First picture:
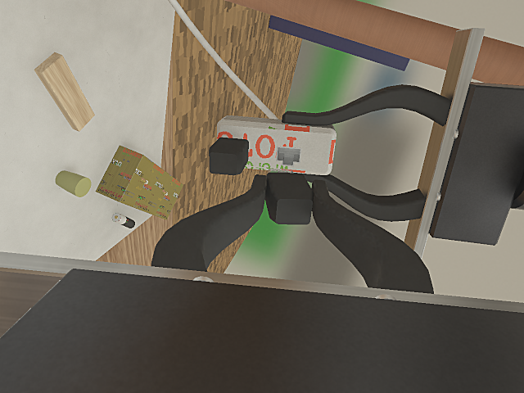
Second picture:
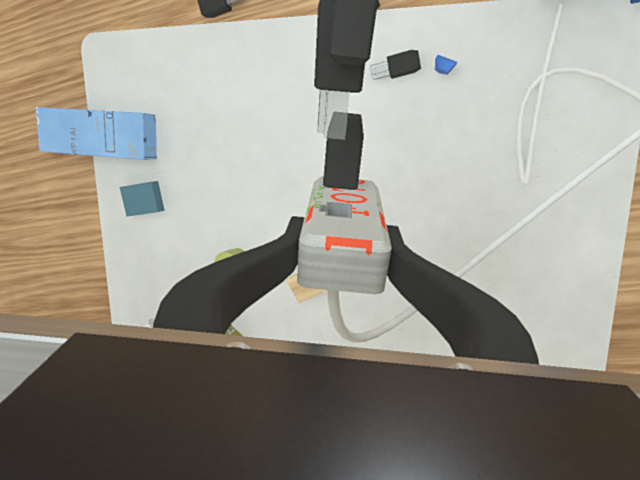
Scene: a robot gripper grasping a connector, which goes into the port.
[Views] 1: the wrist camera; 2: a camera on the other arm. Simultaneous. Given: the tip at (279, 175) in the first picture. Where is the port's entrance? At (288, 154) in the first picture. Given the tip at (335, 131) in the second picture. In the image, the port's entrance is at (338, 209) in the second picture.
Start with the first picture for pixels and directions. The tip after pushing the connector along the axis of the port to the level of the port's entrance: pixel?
(282, 160)
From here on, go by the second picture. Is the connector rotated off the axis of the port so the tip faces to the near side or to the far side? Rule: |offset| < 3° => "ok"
Far side
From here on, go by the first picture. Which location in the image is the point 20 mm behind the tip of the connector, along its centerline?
(285, 190)
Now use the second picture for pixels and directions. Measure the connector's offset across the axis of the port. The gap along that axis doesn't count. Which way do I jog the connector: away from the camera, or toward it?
toward
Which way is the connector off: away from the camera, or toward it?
away
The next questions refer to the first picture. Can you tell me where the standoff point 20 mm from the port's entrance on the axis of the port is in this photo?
(286, 165)
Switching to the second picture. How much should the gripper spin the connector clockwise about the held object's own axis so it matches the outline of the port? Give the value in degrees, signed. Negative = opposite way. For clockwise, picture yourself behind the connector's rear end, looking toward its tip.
-1
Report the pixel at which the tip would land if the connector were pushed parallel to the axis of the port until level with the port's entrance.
(328, 205)
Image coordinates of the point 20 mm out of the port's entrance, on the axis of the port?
(345, 150)
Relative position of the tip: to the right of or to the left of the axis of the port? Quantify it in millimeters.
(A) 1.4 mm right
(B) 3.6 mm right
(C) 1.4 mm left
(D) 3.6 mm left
D
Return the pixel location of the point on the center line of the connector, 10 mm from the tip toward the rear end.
(337, 100)
